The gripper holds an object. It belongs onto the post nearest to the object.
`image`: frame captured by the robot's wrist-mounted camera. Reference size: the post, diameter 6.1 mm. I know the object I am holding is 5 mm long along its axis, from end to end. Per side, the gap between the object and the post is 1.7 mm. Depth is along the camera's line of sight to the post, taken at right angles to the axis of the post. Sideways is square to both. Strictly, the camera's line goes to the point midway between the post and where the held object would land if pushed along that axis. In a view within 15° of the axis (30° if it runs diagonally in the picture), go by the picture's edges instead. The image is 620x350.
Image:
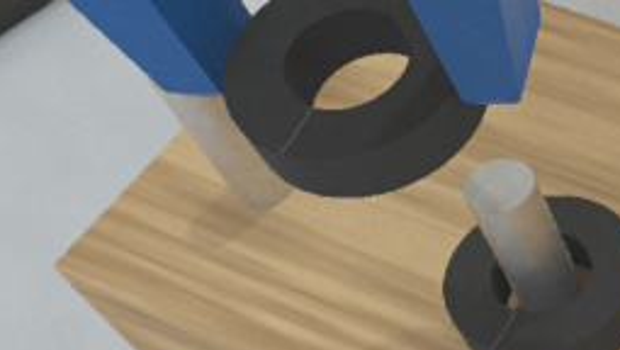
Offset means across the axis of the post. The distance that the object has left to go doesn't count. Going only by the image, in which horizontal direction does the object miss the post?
Leftward
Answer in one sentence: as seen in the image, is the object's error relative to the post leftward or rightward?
Its error is leftward.
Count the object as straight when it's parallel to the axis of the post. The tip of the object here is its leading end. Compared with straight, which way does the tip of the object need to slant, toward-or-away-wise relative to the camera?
Toward the camera
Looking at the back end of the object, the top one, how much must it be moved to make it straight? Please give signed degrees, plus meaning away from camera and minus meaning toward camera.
+4°
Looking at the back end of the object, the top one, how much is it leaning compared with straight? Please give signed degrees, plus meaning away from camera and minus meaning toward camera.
-4°
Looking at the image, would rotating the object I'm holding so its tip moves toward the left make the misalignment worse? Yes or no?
No
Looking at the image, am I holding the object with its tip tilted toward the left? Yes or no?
No
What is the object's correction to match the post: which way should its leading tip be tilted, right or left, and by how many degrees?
Left, 2 degrees
